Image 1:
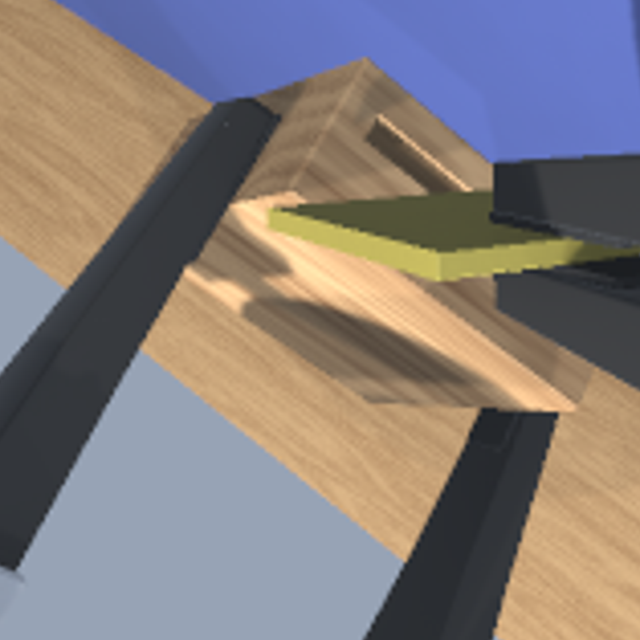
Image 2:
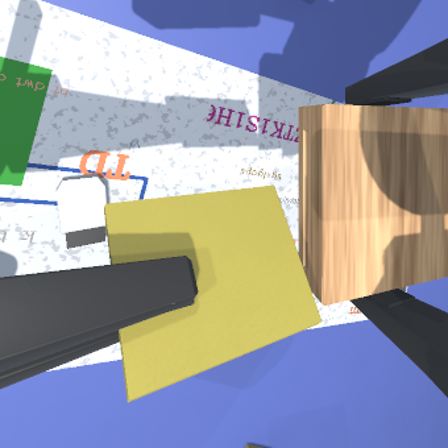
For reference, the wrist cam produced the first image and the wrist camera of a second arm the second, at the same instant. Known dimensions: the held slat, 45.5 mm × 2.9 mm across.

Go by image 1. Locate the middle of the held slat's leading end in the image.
(422, 204)
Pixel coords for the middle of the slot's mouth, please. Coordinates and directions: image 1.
(482, 217)
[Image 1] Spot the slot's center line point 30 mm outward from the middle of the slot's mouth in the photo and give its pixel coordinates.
(617, 197)
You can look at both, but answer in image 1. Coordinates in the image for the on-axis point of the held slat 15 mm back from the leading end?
(475, 214)
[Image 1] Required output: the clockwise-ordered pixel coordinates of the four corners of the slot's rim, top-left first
(379, 117), (584, 287), (576, 308), (366, 139)
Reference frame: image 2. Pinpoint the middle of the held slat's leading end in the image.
(294, 249)
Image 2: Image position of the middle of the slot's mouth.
(305, 200)
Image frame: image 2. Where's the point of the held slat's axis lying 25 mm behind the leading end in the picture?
(213, 269)
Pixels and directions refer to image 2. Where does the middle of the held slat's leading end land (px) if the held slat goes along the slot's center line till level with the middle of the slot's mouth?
(313, 246)
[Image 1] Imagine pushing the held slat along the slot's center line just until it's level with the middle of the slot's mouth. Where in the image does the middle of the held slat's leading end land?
(398, 208)
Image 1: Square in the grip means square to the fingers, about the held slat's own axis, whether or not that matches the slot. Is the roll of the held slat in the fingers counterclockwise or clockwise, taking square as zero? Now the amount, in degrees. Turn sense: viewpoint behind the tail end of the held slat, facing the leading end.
0°
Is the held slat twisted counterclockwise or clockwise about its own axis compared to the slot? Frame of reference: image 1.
Counterclockwise
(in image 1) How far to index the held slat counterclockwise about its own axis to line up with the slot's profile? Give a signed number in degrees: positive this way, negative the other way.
-39
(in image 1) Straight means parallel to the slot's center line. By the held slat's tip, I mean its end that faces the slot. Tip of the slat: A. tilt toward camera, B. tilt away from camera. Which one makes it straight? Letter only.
A
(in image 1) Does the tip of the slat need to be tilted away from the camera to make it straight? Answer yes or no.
no
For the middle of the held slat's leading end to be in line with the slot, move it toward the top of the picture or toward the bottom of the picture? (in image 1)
Down
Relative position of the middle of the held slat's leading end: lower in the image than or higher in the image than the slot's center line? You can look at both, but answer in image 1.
Higher
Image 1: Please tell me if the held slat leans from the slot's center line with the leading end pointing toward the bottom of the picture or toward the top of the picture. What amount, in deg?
Up, 10°
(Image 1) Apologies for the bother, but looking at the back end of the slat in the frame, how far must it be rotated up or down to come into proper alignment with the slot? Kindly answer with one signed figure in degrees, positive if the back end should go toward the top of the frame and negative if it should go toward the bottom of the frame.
+10°
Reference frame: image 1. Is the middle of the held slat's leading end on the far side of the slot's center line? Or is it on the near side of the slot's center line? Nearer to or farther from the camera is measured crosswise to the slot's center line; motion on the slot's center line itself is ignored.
Near side
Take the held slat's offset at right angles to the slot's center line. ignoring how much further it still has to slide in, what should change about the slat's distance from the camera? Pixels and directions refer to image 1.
make it farther
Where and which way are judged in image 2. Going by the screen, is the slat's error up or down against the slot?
The error is down on the screen.
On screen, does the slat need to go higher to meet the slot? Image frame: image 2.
Yes
